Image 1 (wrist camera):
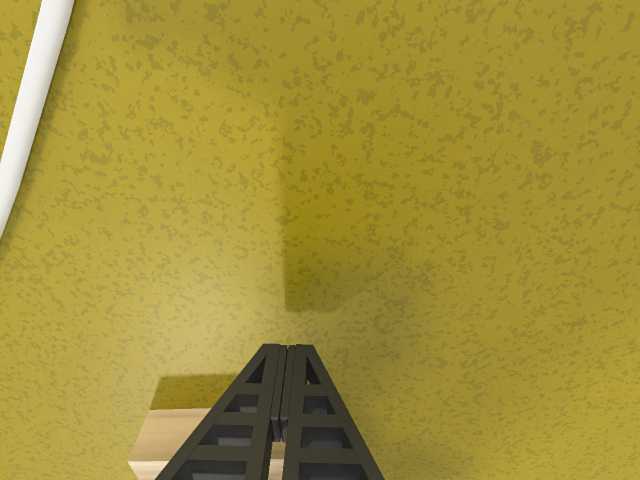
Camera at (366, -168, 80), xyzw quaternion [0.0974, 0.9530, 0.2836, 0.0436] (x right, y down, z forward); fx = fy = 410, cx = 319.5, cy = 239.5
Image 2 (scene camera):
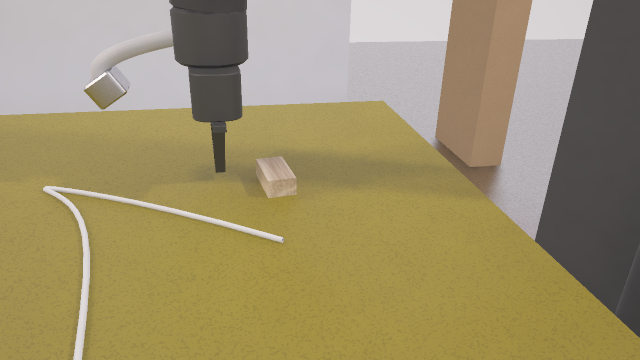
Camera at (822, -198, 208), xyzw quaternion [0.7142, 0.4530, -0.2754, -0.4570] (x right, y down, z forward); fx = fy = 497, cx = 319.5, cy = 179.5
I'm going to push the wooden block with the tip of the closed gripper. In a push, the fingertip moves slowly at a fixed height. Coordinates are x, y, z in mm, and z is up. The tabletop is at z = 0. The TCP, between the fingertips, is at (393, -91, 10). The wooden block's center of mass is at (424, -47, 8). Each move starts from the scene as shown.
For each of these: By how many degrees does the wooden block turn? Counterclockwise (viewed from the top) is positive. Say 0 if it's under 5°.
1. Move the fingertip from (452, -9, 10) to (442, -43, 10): -17
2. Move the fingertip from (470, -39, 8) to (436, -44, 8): 0
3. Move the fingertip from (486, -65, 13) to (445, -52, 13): 0
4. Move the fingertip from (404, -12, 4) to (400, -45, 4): 32
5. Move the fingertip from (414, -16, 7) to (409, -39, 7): 19
